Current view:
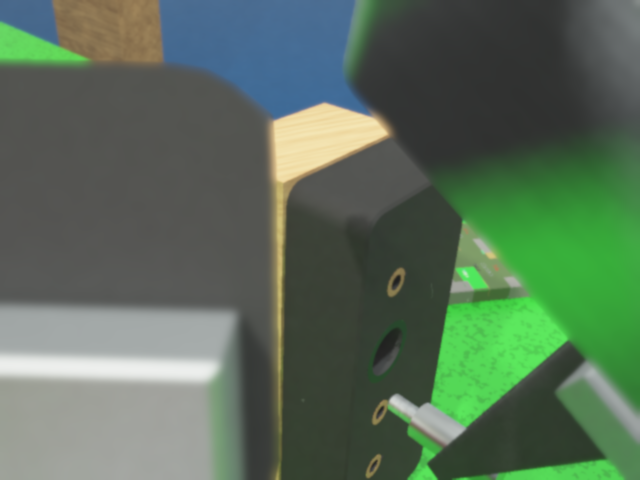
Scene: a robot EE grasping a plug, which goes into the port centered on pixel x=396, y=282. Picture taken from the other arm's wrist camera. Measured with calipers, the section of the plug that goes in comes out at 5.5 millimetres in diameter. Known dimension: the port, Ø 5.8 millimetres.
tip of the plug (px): (391, 400)
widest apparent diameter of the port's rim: 18 px
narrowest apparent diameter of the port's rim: 7 px
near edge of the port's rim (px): (393, 280)
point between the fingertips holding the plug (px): (455, 451)
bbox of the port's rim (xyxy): [391, 274, 401, 290]
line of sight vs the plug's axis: 66 degrees
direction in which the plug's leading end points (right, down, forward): [-0.71, -0.38, 0.59]

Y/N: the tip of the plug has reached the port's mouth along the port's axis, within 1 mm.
no
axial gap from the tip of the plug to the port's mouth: 17.4 mm
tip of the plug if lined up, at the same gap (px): (441, 303)
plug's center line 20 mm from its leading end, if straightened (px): (448, 432)
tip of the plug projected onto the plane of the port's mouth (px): (346, 374)

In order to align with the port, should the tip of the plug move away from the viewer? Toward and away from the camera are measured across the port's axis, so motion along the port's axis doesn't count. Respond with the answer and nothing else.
yes

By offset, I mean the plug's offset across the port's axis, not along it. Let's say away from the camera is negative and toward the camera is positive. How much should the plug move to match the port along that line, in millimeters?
-2.3 mm

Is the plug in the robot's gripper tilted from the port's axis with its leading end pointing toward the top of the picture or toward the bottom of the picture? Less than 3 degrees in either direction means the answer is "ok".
up

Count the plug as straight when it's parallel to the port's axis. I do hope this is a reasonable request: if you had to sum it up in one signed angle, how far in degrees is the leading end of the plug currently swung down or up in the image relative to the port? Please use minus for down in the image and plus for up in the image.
+4°

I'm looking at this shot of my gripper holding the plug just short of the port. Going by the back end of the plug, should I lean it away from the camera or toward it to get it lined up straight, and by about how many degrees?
Away from the camera, 5°

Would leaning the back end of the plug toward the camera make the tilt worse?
Yes
